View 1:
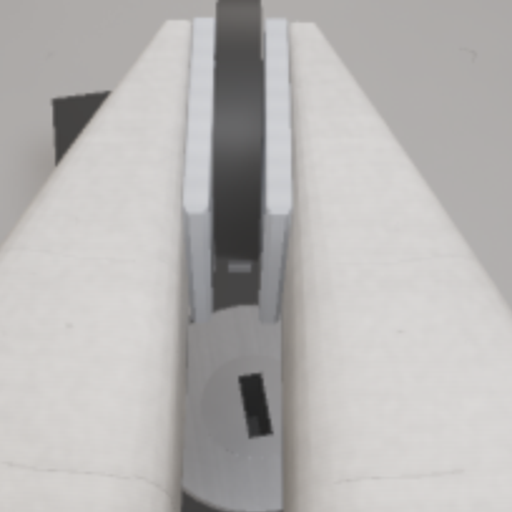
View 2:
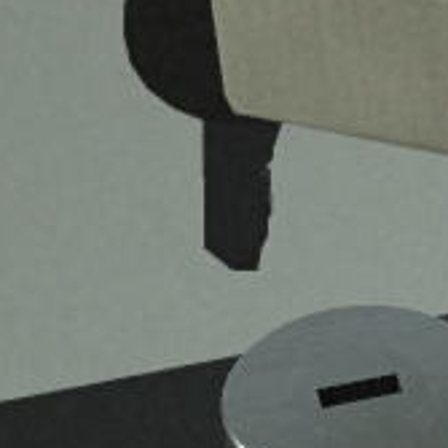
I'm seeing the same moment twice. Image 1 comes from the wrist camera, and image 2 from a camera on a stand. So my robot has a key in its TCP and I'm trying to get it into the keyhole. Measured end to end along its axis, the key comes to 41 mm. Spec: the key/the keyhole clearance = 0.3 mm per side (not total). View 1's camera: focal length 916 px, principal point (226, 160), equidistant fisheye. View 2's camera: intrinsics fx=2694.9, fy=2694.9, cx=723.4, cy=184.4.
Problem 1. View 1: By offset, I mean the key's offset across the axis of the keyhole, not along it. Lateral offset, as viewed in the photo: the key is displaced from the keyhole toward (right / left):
Left
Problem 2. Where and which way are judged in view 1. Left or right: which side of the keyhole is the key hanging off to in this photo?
left
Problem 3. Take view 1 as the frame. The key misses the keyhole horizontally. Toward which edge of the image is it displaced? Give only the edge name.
left
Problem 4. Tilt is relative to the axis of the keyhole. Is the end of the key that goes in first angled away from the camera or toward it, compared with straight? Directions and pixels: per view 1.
away
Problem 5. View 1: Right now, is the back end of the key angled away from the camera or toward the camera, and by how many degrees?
Toward the camera, 5 degrees
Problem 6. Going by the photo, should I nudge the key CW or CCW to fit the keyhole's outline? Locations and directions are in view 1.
Nudge it 10° CCW.
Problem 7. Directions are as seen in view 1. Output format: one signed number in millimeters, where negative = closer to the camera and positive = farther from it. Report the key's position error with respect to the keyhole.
10
